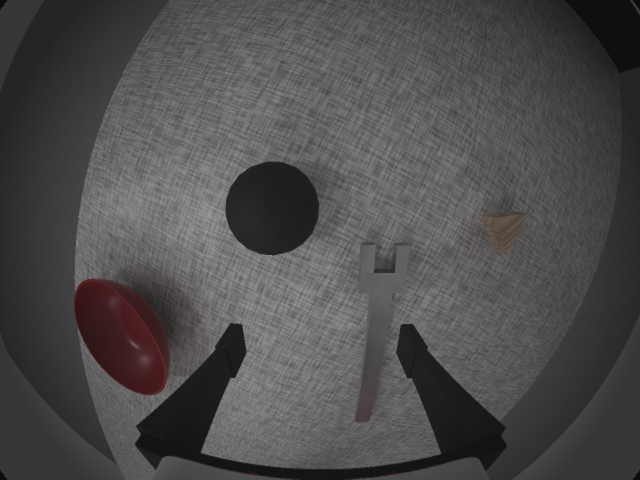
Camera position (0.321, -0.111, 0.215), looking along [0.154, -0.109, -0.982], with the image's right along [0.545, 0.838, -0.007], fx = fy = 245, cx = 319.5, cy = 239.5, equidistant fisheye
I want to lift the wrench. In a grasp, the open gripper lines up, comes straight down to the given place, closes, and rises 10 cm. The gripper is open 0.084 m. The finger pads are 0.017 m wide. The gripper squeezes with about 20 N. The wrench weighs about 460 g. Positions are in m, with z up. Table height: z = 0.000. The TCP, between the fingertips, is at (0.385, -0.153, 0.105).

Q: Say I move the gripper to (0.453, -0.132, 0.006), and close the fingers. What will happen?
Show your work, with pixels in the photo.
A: Open fingertips: (334, 323) and (416, 319)
Their height above the table: 0.006 m
Way in: clear.
The fingers overlap it by 0.005 m from their tips.
Width at the pads: 0.019 m
Once gripped, the pads press on it head-on.
Weight: about 460 g
Center of mass: (374, 344), 0.028 m horizontally from the middle of where it's gripped
The pads can hold that.
Answer: It's held firmly, and lifts cleanly.

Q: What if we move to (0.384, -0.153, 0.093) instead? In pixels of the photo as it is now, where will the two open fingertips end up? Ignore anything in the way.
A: (250, 327) and (393, 327)

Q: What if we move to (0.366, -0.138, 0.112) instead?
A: (239, 306) and (412, 305)
